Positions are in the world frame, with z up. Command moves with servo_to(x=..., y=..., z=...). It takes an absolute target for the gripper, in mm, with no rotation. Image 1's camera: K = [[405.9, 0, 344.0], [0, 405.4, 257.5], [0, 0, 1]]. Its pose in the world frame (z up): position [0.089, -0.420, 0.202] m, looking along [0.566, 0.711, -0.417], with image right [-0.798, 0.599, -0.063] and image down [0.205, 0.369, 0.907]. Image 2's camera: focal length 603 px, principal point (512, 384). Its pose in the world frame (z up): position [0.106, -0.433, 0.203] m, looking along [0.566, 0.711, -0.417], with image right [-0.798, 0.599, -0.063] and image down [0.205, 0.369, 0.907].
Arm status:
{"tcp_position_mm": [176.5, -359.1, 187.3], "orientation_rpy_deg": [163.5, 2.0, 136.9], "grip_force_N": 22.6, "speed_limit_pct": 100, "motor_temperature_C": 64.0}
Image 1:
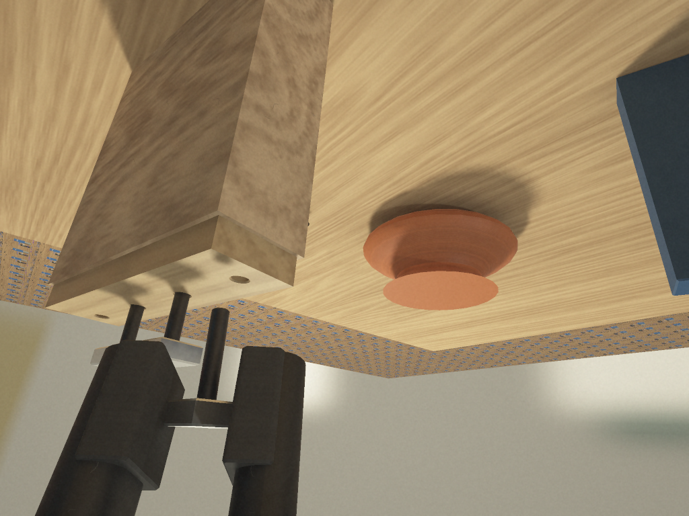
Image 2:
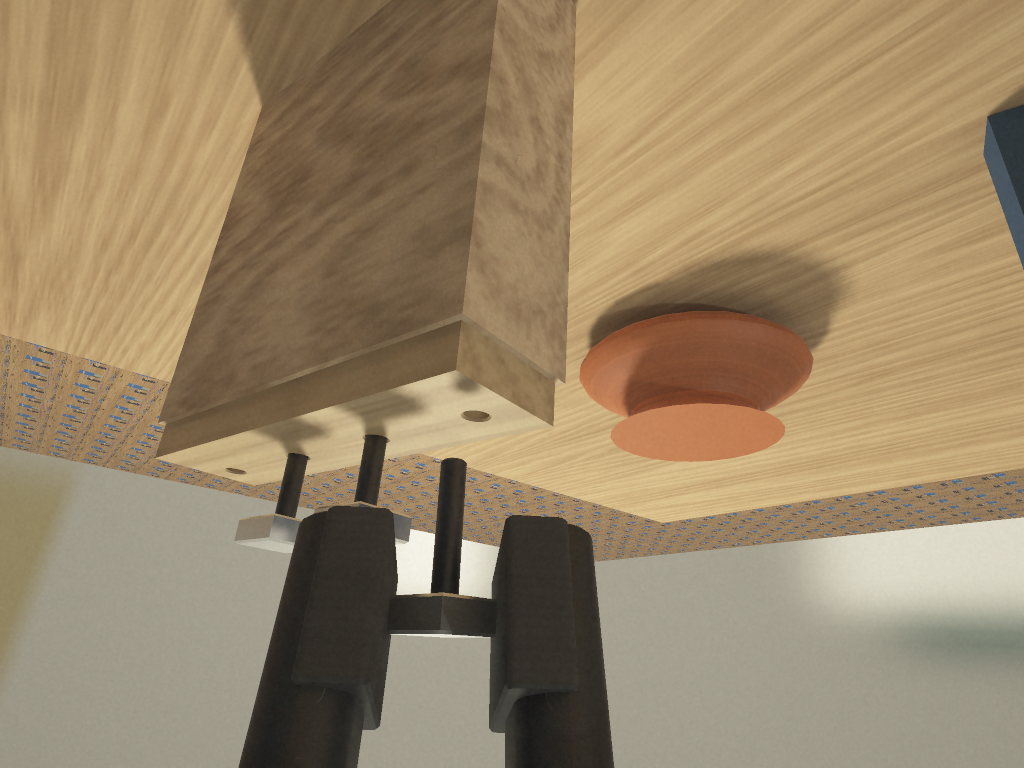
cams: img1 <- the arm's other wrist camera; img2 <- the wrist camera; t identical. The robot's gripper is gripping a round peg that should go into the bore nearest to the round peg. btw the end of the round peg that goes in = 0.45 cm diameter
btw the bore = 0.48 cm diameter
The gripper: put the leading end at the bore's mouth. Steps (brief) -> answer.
Now at [176.5, -359.1, 187.3]
Move by [-1.5, 3.0, -9.1]
x: 176.5 - 1.5 = 175.0
y: -359.1 + 3.0 = -356.1
z: 187.3 - 9.1 = 178.2
Final answer: servo_to(x=175.0, y=-356.1, z=178.2)
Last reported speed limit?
100%
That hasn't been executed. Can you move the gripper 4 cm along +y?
servo_to(x=176.5, y=-319.1, z=187.3)
